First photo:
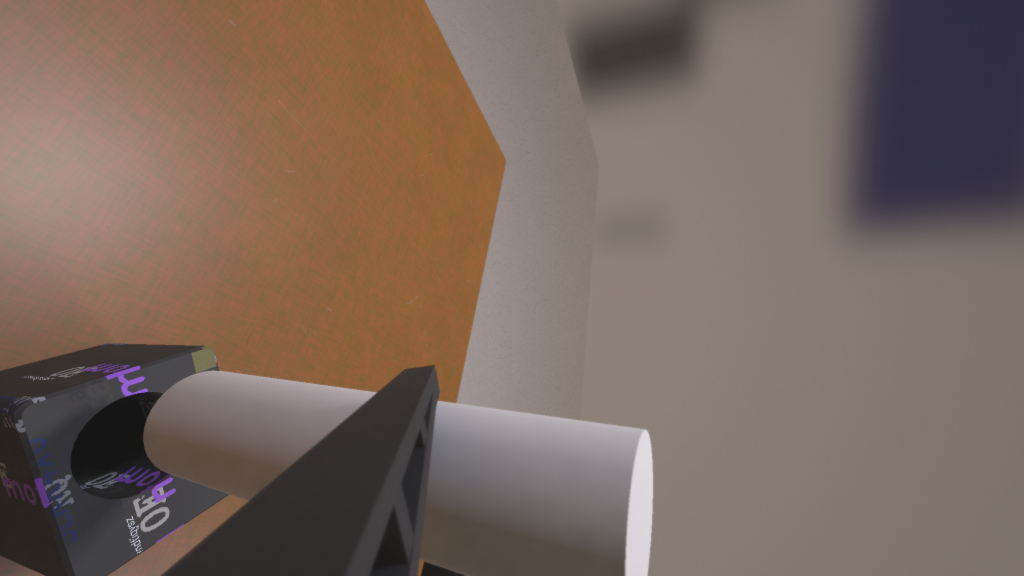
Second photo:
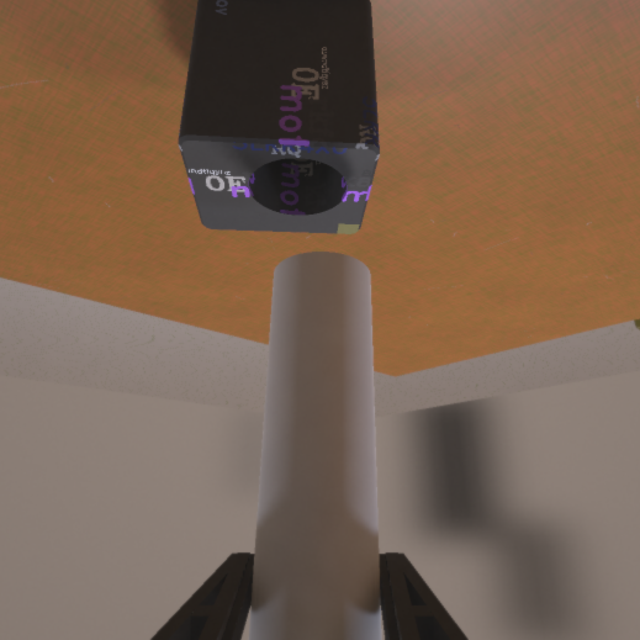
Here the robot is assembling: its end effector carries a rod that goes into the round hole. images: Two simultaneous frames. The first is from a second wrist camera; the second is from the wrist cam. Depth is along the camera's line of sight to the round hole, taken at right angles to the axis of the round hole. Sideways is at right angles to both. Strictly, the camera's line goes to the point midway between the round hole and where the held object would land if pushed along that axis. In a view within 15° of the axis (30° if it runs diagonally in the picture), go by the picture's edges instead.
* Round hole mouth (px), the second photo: (298, 189)
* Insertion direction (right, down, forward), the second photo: [-0.02, -0.91, 0.40]
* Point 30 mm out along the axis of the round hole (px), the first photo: (198, 454)
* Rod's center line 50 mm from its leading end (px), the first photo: (321, 448)
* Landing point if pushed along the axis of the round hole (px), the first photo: (146, 414)
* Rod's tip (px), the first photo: (205, 421)
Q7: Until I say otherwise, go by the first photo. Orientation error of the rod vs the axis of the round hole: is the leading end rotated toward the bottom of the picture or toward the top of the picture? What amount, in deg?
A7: Up, 3.1°
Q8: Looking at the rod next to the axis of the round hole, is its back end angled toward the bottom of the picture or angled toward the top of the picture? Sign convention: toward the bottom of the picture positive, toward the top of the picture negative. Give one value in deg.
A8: 3.1
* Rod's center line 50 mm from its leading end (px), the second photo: (319, 438)
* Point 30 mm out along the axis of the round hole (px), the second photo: (296, 271)
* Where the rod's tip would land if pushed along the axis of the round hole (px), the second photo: (322, 197)
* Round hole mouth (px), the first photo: (138, 443)
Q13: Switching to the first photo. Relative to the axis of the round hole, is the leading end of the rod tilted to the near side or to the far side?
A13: Far side
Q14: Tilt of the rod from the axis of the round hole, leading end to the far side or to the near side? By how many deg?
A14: Far side, 2.0°
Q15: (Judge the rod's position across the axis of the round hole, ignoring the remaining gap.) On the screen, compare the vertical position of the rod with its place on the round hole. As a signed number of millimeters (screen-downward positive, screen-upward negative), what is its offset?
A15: -9.0 mm
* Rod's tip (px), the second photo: (322, 276)
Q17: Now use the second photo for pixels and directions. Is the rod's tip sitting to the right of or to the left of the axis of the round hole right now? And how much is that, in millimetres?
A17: Right, 8.1 mm
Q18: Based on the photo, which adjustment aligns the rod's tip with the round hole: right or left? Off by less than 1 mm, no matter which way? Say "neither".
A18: Left
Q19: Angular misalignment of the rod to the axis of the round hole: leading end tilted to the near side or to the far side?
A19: Far side
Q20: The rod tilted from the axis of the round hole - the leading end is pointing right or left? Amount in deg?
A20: Right, 1.1°
